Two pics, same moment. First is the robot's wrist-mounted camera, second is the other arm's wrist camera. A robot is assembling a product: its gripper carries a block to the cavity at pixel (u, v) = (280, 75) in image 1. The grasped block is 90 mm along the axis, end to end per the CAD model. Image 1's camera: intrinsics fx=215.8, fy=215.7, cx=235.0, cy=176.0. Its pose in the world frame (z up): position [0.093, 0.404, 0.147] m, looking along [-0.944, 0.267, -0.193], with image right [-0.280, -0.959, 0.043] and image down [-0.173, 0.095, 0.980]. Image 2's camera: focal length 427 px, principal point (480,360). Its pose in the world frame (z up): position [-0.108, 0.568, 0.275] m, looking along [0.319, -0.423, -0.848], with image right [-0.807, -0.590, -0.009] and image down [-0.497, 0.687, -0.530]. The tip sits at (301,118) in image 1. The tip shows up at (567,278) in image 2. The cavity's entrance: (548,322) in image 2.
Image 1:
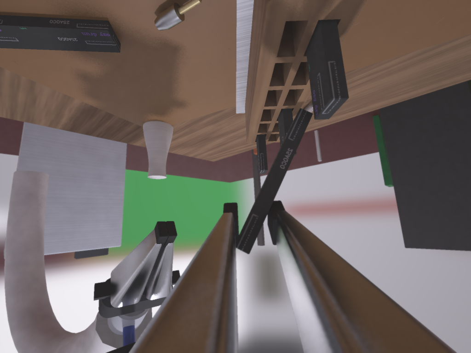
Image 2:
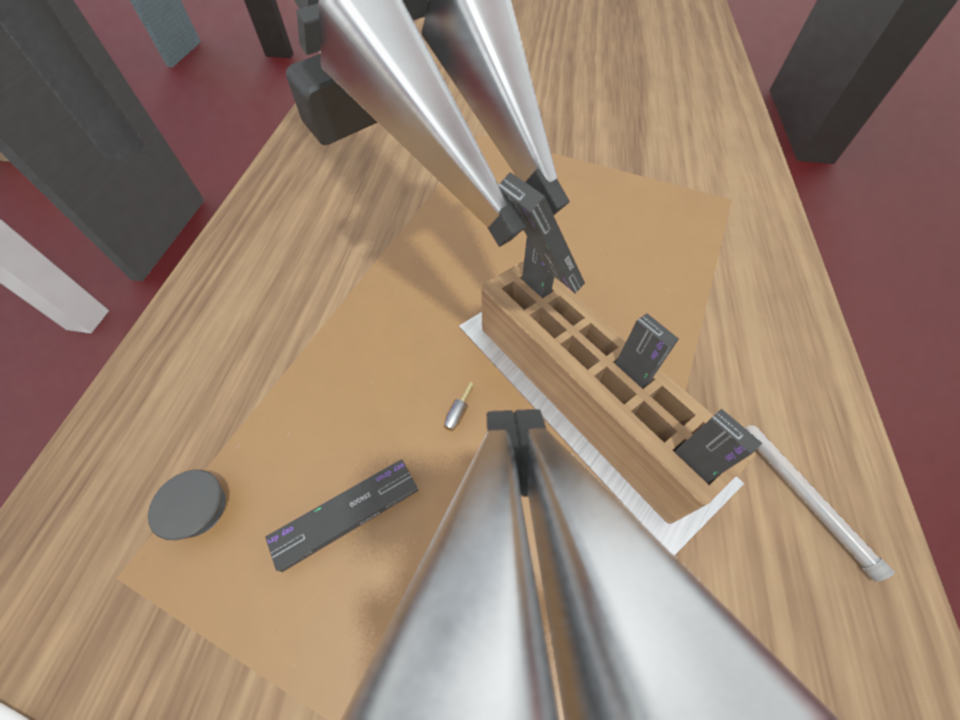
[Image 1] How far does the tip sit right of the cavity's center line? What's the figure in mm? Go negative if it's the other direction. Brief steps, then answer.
Tip at (301,118), cavity at (280,75)
Gap along the axis ≈ 33.0 mm
Pushed straight in, it lands at (296,73)
Its miss has a component of 16.7 px right
Scale that way ≈ 1.54 px/mm
Offset = 16.7 / 1.54 = 10.8 mm
=> 10.8
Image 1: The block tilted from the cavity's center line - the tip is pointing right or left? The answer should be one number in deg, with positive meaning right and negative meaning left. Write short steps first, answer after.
Tip at (301,118)
50 mm back along its center line: (269,187)
If it were straight, that would be at (310,195)
The difference has a component of 38.6 px left
At about 1.7 px/mm, that's 38.6 / 1.7 = 22.7 mm
Its tail end leans asin(22.7 / 50) = 27° that way, so its tip points right
=> 27
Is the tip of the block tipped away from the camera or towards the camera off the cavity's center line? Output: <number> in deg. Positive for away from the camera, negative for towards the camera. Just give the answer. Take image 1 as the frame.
10
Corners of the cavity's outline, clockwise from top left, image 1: (275,63), (293,62), (284,85), (269,86)
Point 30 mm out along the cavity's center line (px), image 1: (283,116)
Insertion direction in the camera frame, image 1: [-0.04, -0.98, 0.19]
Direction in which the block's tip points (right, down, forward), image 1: [0.44, -0.88, 0.19]
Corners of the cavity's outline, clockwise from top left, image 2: (529,314), (542,306), (567,330), (554,338)
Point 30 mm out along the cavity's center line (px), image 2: (554,291)
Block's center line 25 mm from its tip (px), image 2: (557,260)
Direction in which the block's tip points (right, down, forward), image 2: [0.40, 0.23, 0.89]
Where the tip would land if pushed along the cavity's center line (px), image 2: (559,313)
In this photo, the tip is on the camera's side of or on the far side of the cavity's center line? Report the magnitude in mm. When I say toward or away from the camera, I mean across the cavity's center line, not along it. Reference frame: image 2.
9.4 mm to the far side
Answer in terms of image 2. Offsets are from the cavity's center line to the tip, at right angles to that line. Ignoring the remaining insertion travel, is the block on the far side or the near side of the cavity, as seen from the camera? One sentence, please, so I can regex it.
It is on the far side.
